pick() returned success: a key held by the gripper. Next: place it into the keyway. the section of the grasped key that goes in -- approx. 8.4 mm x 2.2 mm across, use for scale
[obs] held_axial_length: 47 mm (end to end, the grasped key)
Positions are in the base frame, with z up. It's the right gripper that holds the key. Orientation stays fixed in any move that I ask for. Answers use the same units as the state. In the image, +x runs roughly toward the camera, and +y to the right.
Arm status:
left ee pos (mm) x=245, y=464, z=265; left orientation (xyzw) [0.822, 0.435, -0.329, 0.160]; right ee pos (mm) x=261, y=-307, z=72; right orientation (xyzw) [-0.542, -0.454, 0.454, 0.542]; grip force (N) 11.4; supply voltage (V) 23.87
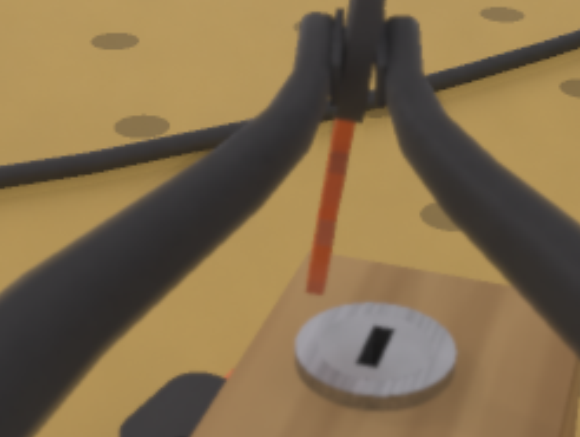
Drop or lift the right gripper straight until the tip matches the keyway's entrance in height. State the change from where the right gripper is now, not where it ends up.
x=0, y=0, z=-6
